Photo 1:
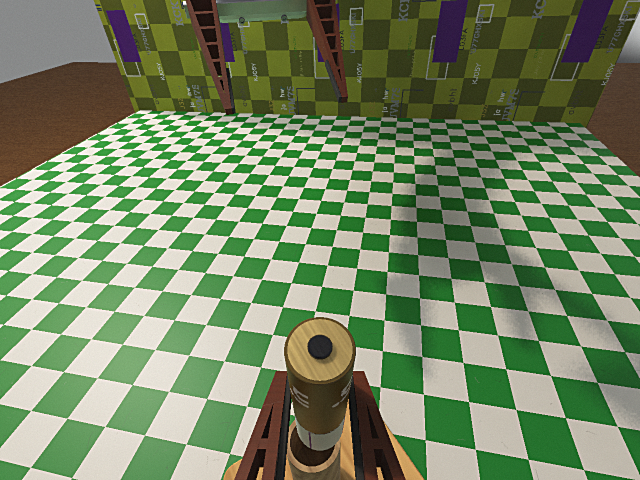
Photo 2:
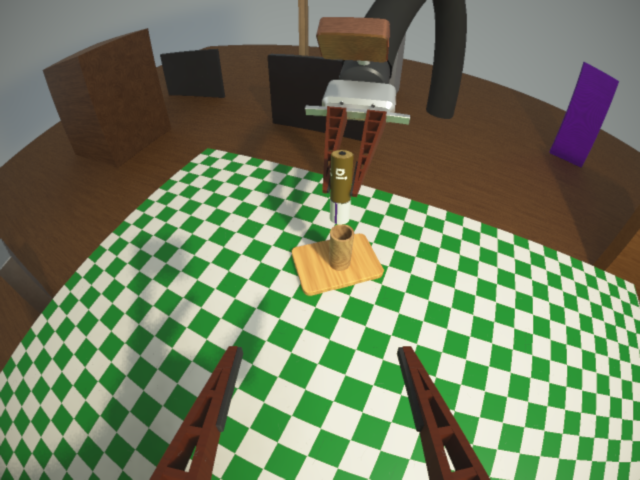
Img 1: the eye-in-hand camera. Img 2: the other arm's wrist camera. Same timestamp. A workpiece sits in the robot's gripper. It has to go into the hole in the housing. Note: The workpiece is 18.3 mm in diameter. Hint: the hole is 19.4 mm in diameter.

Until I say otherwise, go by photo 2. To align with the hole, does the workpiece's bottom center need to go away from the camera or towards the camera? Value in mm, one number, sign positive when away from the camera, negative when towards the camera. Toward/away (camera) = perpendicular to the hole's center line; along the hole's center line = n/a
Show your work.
Photo 2: bottom at [339, 218], hole at [342, 232]
Photo 1: bottom at [320, 423], hole at [312, 440]
Let g be the gap along the axis, d the offset away from photo 2's camera, and s the offset to the right in photo 2
s ≈ -3.7 mm
In photo 2 it looks 12.7 mm out along the axis: 0.69 g + 0.72 d + 0.01 s = 12.7
In photo 1 it looks 5.1 mm out along the axis: 0.36 g - 0.93 d + 0.03 s = 5.1
Solving: g = 17.3 mm, d = 1.1 mm
Answer: -1.1
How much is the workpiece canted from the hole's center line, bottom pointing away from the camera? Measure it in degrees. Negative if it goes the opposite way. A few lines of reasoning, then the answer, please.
If it were straight, the workpiece would be seen about 46° from end-on
It's seen about 55° from end-on
Its top leans 55 - 46 = 9° away from the camera, so its bottom points towards the camera
Answer: -9
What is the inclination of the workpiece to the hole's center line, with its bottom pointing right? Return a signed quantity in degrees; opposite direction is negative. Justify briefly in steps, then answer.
Bottom at [339, 218]
50 mm back along its center line: [341, 170]
If it were straight, that would be at [342, 174]
The difference has a component of 1.2 px left
At about 1.21 px/mm, that's 1.2 / 1.21 = 1.0 mm
Its top leans asin(1.0 / 50) = 1° that way, so its bottom points right
Answer: 1
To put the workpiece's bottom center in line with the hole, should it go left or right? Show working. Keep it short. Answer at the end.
Bottom at [339, 218], hole at [342, 232]
Gap along the axis ≈ 17.2 mm
Pushed straight in, it lands at [338, 231]
Its miss has a component of 3.8 px left
Scale that way ≈ 1.03 px/mm
Offset = 3.8 / 1.03 = 3.7 mm
Answer: Right
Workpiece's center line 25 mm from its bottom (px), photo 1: [320, 402]
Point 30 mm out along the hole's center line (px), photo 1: [308, 407]
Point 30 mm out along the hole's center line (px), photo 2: [344, 209]
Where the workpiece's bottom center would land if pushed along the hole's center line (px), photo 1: [321, 442]
